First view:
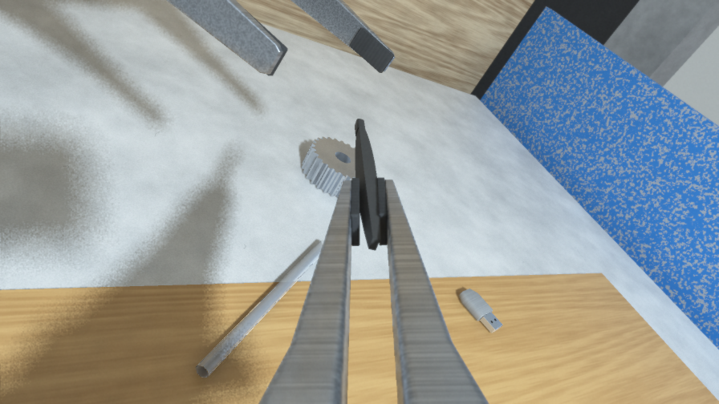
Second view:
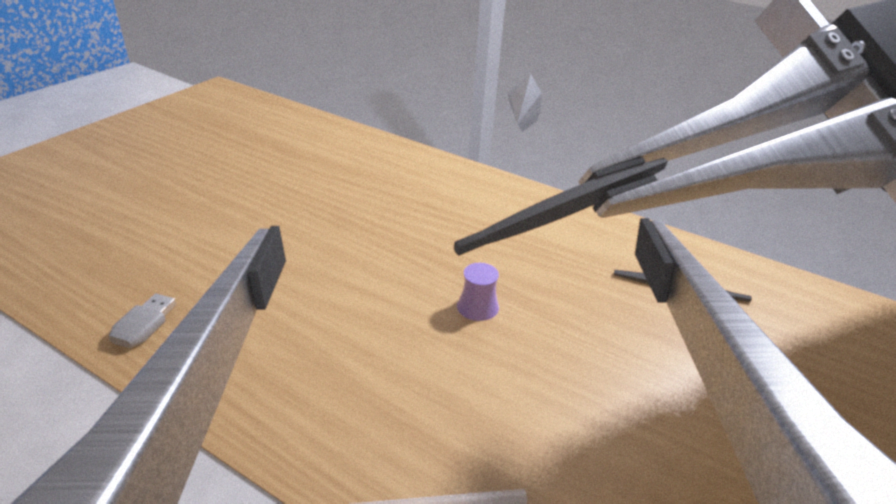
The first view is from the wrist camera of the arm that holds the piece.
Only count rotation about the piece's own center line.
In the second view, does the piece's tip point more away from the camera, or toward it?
Toward

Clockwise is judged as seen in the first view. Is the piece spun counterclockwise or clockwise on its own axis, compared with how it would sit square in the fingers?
Clockwise

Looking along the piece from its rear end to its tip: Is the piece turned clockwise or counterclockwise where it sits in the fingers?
Clockwise
